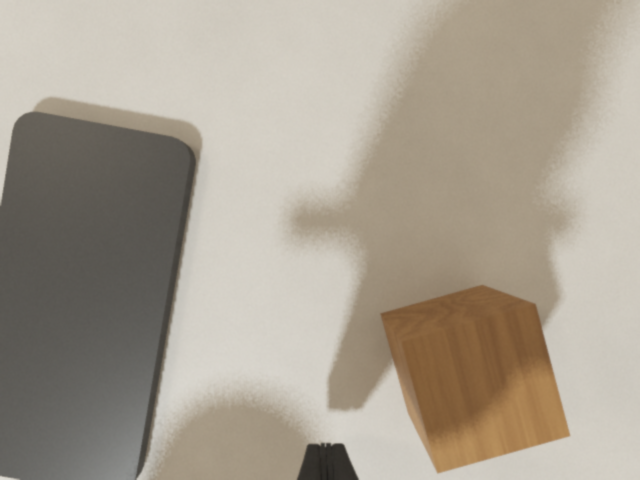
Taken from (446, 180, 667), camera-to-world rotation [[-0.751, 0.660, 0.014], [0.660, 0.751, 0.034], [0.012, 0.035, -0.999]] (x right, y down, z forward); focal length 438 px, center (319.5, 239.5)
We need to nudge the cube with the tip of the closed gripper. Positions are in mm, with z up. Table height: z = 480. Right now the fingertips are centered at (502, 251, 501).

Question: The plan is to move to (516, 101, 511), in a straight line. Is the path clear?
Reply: Yes

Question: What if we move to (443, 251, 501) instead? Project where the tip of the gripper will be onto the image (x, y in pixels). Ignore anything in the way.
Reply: (441, 360)
